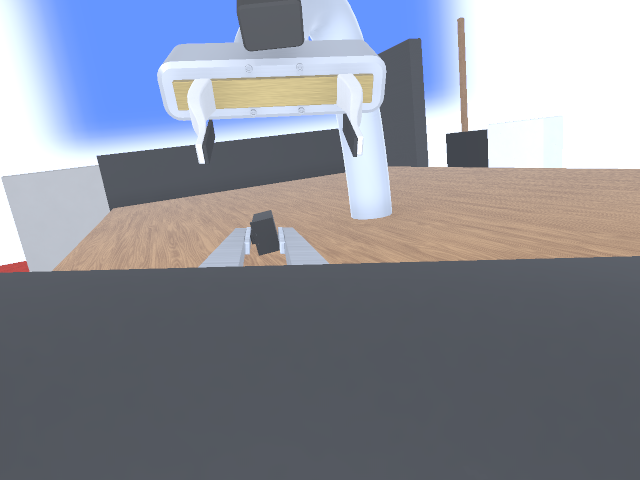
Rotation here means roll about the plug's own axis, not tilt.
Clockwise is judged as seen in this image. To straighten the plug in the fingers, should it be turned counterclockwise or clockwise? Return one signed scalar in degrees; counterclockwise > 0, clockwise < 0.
-13.9
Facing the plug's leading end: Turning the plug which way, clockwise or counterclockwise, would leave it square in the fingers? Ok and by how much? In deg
counterclockwise, 13.9°
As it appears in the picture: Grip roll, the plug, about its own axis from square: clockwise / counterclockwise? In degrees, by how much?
counterclockwise, 13.9°
